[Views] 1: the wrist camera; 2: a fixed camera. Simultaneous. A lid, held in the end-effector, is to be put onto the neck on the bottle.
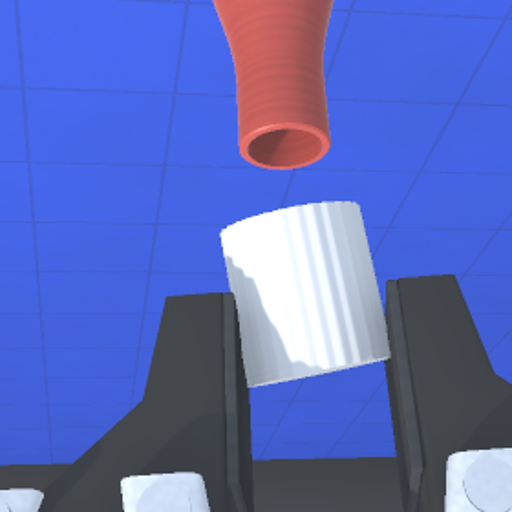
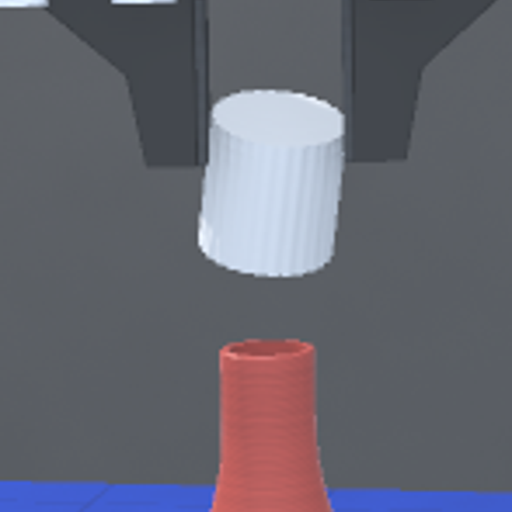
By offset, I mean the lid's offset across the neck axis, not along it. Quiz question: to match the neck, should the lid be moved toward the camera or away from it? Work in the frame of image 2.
Toward it
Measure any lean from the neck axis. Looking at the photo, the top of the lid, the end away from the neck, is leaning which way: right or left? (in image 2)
right
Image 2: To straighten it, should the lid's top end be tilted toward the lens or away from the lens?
Away from the lens, 16 degrees.
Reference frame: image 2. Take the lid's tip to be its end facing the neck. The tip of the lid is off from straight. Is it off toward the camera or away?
away
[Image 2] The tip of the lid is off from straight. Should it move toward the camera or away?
toward
